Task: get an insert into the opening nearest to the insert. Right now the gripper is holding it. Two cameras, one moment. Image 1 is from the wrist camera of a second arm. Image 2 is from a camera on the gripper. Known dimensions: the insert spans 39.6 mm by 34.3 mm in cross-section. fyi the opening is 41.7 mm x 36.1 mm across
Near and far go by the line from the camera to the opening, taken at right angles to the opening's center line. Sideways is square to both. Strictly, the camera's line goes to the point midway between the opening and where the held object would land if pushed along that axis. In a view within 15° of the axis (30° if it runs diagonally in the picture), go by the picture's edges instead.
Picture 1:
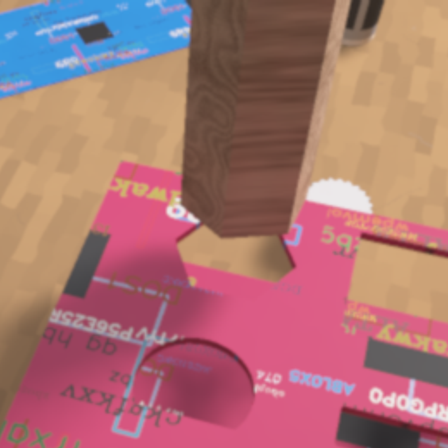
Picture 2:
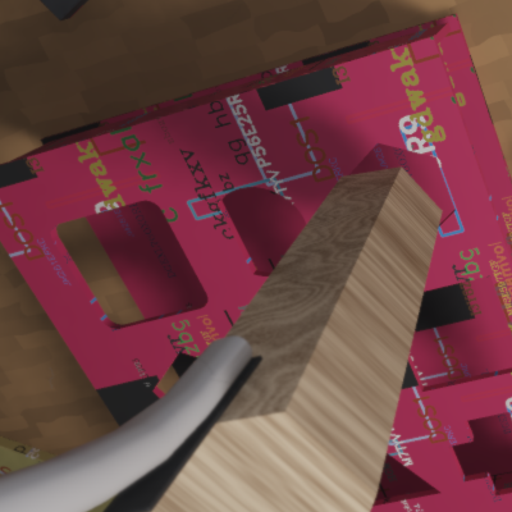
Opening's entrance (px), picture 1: x=235, y=252
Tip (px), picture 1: x=243, y=201
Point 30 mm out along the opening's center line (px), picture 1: x=248, y=183
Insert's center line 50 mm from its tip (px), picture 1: x=266, y=34
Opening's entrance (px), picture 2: x=399, y=196
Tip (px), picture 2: x=383, y=220
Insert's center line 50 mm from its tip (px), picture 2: x=357, y=279
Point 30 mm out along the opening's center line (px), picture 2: x=378, y=230
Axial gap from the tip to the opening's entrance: 22.9 mm
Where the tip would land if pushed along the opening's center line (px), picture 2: x=399, y=195
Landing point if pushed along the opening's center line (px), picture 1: x=234, y=252
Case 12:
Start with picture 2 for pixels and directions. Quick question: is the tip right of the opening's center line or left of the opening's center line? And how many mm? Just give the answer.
Left, 0.2 mm
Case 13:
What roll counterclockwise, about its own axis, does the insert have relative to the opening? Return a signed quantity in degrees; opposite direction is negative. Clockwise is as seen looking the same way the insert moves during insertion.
22
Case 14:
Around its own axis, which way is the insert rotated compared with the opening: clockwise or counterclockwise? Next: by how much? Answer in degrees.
Counterclockwise, 22°
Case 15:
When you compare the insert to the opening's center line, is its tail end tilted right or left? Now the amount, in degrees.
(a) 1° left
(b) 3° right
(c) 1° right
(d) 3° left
b
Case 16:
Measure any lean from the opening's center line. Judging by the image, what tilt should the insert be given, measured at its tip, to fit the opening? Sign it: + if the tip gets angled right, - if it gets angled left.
3°
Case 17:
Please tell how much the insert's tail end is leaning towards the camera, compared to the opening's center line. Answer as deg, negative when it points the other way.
7
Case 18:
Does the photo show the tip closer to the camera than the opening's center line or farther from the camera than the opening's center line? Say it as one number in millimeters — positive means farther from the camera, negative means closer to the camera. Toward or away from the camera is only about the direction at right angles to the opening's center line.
-0.3
